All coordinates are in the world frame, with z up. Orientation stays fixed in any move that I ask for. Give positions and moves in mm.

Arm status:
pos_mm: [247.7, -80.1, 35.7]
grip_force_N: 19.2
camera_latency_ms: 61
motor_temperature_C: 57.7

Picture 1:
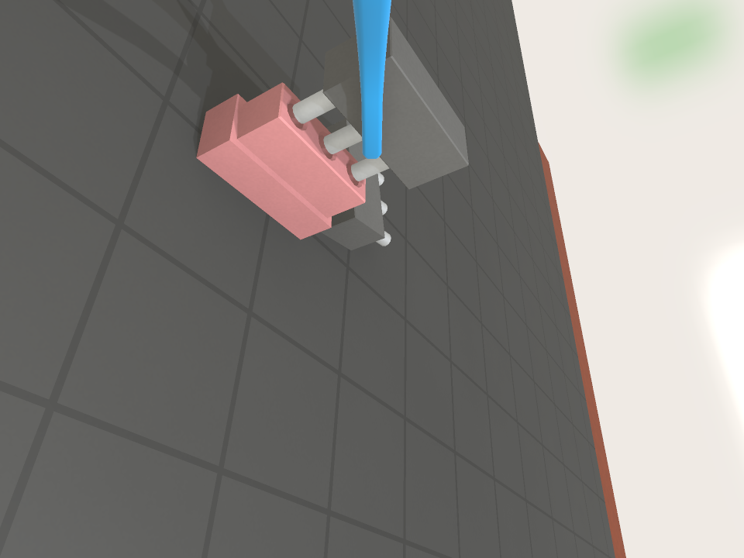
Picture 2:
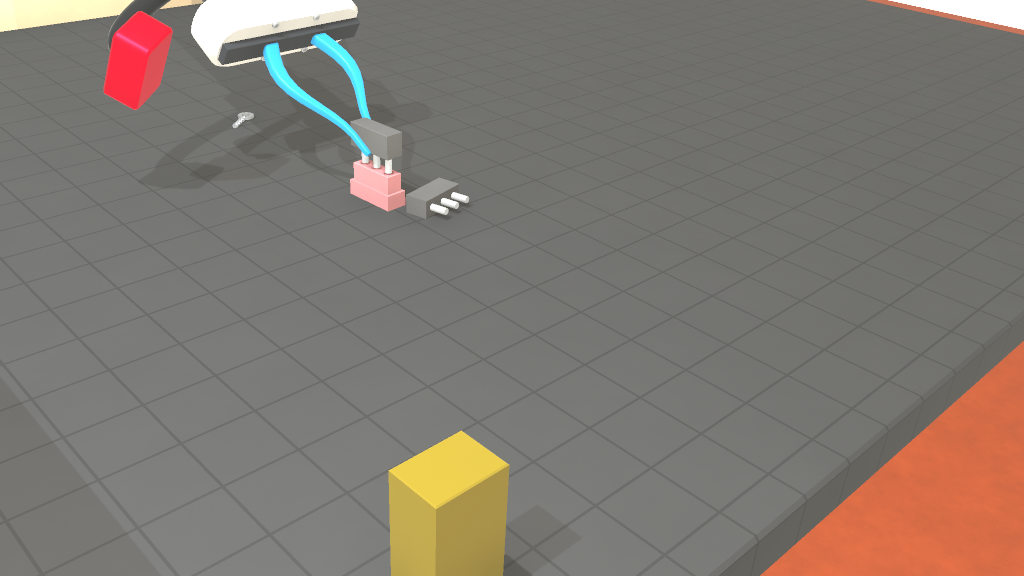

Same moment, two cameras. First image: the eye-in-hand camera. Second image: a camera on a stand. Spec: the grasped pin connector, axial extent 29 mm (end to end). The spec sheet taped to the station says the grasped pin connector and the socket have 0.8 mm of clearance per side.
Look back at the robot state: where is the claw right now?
[247.7, -80.1, 35.7]
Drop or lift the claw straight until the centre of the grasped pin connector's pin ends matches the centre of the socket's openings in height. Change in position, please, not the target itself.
[0.0, 0.0, -0.4]
